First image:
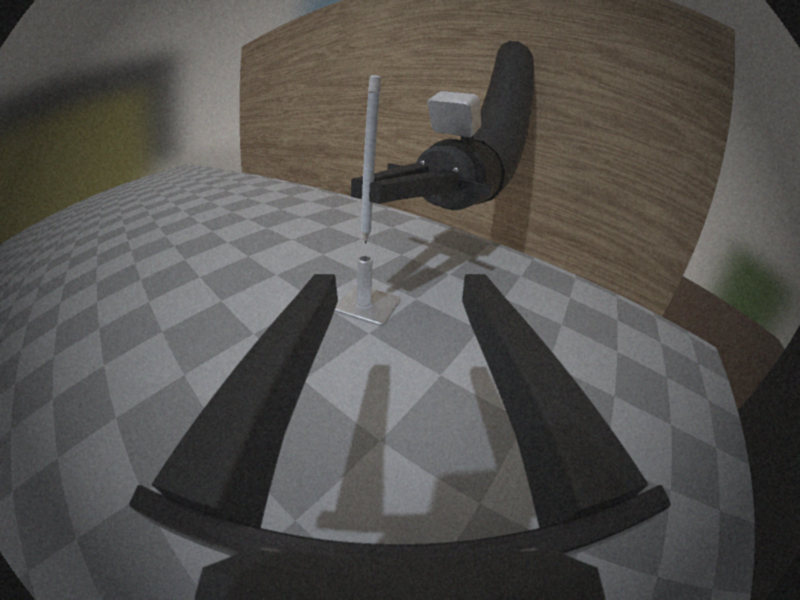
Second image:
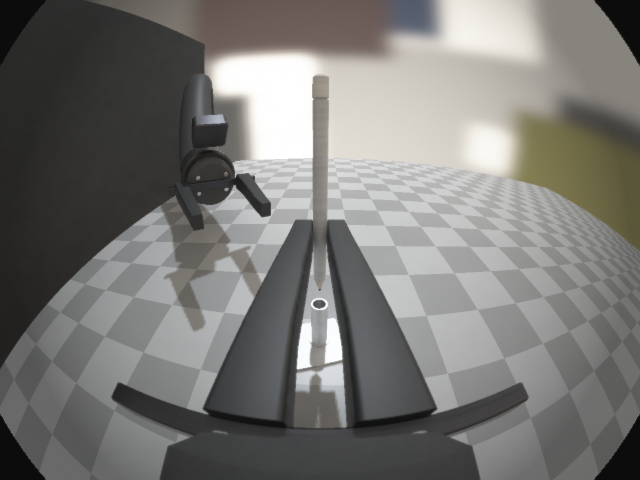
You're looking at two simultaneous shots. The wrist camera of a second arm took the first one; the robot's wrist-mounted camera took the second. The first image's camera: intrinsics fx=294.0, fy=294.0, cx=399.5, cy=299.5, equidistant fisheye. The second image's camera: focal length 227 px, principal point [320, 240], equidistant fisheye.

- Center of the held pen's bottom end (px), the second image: [319, 290]
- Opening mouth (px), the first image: [365, 258]
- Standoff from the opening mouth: 12 mm
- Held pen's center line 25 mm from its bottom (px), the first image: [367, 209]
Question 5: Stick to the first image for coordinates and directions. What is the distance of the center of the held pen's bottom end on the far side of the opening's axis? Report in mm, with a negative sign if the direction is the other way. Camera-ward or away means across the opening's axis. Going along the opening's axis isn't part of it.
0
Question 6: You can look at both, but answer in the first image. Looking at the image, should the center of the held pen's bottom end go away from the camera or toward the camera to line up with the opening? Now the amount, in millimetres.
0 mm
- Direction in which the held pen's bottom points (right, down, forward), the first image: [-0.08, 0.82, 0.56]
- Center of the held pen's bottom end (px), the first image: [365, 243]
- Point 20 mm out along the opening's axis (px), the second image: [319, 279]
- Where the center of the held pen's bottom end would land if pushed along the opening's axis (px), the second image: [319, 304]
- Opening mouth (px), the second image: [319, 303]
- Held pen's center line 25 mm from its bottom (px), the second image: [319, 255]
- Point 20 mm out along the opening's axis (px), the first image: [366, 232]
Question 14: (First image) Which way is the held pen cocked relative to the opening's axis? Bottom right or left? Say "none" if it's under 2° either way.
none
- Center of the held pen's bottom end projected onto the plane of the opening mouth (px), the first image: [365, 258]
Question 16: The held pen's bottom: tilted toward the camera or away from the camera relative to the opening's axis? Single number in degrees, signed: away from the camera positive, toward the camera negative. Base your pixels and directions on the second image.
0
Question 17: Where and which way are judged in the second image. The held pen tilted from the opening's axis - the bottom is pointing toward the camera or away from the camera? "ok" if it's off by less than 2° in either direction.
ok
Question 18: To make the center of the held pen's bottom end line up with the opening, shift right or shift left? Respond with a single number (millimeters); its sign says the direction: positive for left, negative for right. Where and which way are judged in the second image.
0
